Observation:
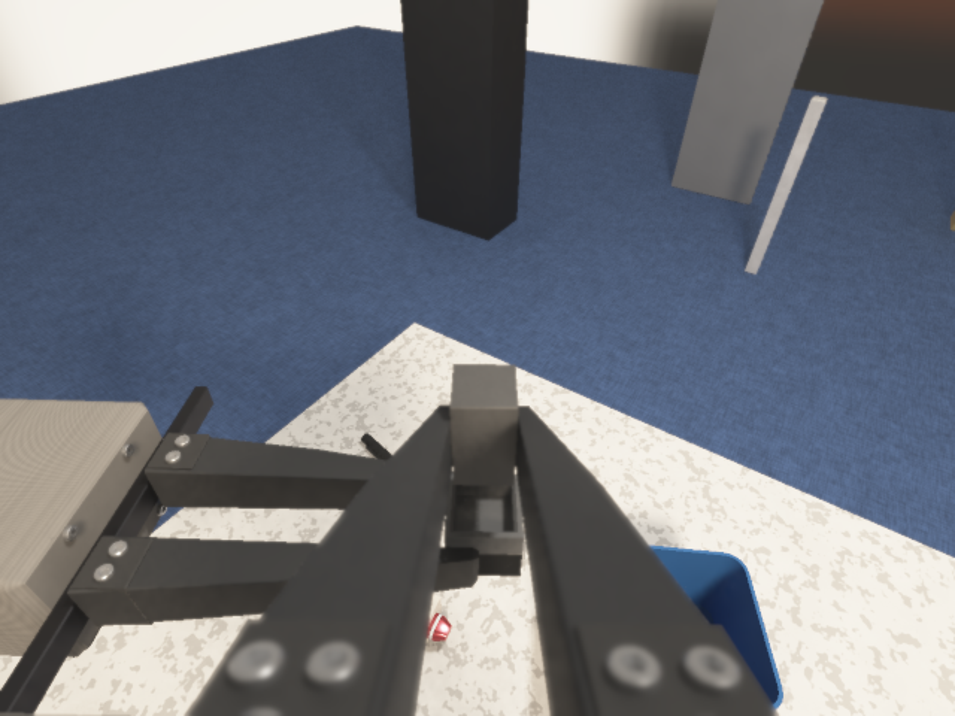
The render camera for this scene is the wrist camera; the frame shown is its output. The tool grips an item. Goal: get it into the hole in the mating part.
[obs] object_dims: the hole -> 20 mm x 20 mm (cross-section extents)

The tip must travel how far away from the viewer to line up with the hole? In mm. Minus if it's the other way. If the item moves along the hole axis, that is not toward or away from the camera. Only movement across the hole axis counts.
-5

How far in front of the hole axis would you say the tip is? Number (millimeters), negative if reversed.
-5

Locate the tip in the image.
(484, 462)

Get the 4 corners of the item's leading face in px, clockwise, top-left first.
(456, 440), (511, 440), (514, 485), (453, 485)

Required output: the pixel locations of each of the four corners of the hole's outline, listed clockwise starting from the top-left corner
(456, 480), (512, 480), (514, 529), (453, 529)

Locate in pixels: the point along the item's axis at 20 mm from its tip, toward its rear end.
(484, 419)

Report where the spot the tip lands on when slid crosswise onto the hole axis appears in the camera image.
(484, 474)

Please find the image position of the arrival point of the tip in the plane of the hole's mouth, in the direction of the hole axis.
(483, 491)

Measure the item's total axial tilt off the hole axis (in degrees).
0

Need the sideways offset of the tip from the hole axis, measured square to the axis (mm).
5
